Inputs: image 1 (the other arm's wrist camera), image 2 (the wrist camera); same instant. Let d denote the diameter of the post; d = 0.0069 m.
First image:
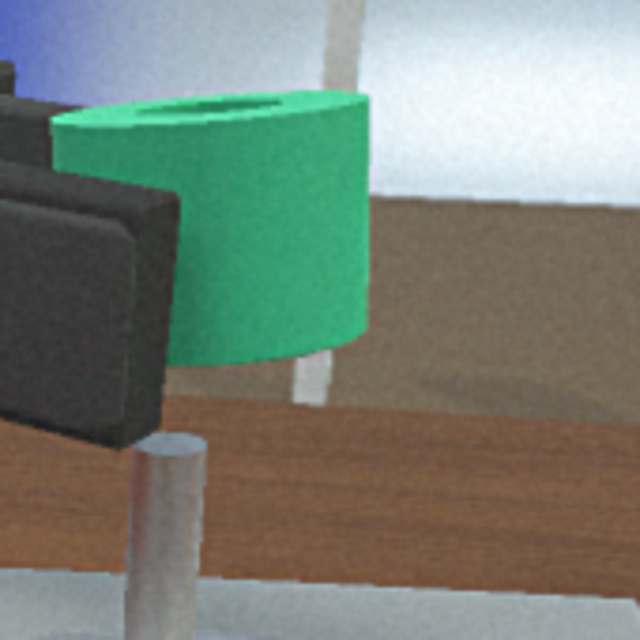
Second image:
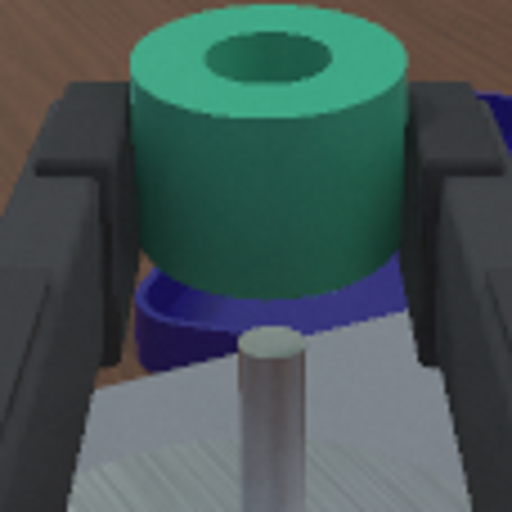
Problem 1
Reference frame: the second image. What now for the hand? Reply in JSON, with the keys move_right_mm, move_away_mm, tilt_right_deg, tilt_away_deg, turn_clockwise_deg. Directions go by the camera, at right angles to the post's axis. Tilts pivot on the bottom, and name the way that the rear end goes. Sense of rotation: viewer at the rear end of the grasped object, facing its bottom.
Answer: {"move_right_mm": 0.2, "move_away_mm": -3.7, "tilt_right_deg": 1, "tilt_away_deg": 6, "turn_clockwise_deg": 0}

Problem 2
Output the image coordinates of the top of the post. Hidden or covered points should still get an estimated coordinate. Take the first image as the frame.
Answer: (169, 443)

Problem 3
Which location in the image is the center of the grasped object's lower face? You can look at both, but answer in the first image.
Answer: (213, 334)

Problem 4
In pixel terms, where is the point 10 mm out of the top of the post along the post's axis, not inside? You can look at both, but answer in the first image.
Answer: (175, 336)

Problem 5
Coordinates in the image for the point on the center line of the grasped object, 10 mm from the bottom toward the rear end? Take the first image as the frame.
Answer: (210, 218)

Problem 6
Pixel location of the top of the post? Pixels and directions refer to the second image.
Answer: (272, 342)

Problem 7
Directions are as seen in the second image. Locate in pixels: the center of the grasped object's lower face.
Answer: (270, 230)

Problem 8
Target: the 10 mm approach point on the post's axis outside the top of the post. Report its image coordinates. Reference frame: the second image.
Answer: (272, 251)

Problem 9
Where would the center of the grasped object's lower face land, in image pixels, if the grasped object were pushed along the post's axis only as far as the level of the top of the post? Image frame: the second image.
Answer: (270, 325)

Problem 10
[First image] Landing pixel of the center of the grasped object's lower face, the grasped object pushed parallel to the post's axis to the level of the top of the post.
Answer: (205, 450)

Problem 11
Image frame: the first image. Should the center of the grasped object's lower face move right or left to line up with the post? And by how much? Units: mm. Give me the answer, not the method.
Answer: 3 mm left

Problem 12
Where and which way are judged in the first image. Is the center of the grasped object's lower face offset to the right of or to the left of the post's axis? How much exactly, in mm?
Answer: 3 mm right
